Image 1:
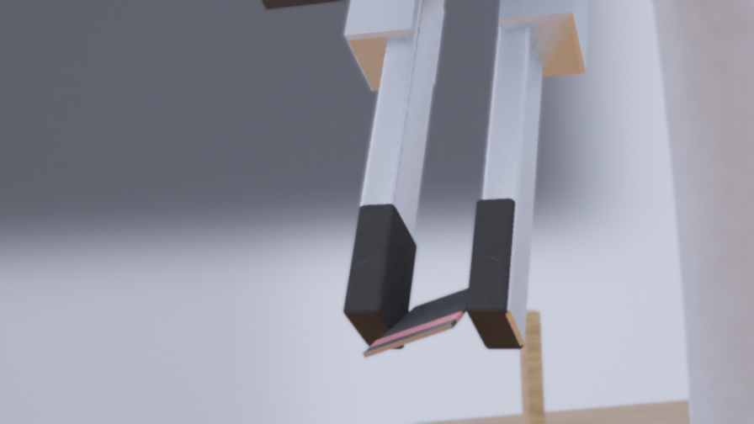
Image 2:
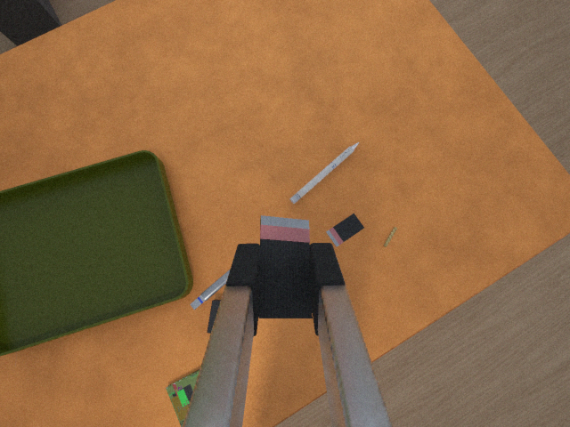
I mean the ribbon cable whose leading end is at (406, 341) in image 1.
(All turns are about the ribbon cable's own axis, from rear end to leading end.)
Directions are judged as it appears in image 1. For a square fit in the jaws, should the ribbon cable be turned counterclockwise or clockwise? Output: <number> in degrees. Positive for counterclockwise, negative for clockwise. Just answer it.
-18
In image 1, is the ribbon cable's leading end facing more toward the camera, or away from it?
toward
